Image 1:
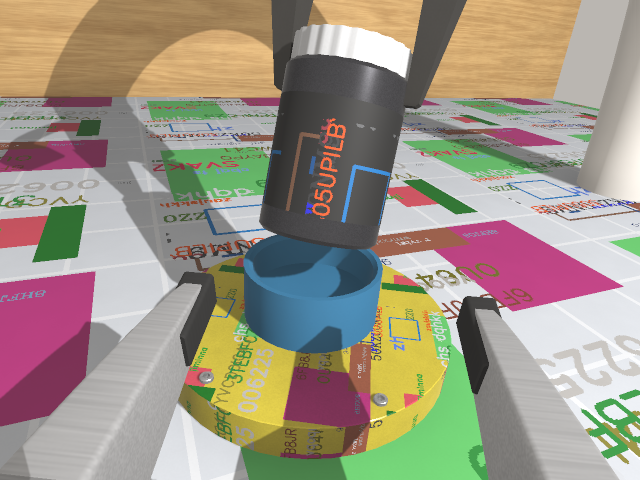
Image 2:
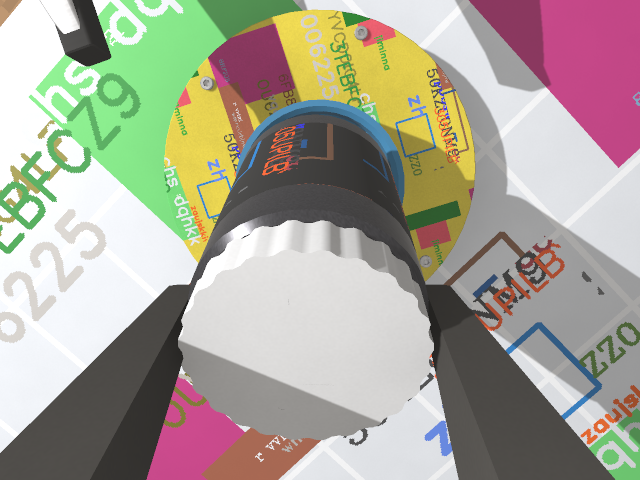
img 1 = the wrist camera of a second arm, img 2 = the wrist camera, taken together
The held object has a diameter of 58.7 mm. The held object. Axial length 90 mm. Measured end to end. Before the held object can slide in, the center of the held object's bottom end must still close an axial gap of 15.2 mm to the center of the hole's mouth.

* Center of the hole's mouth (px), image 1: (313, 261)
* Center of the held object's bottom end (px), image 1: (317, 235)
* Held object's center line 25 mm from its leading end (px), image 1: (326, 185)
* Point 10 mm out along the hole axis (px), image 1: (314, 243)
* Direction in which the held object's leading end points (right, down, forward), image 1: [-0.19, 0.97, 0.15]
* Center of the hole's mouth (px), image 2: (320, 186)
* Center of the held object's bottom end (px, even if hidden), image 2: (316, 188)
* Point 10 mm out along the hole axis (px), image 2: (319, 189)
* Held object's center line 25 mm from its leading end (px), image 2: (314, 218)
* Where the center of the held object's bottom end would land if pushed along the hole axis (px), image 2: (317, 185)
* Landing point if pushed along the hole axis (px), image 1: (315, 262)
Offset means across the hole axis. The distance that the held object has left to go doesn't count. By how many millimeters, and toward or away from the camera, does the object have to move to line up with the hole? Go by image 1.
1.1 mm away from the camera.
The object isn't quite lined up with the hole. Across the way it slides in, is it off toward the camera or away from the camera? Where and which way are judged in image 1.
toward
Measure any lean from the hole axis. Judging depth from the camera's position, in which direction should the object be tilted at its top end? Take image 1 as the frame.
Toward the camera's position
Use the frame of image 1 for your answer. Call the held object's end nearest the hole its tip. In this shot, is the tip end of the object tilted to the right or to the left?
It's tilted to the left.
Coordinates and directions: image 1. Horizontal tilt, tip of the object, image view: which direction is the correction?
Right
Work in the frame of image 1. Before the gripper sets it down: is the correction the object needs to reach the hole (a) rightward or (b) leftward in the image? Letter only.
b
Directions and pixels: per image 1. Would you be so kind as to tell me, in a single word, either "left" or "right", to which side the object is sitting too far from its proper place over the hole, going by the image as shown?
right
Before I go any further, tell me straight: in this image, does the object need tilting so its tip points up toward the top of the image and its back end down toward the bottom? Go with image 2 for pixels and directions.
No
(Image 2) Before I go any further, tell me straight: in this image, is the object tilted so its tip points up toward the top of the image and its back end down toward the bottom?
Yes
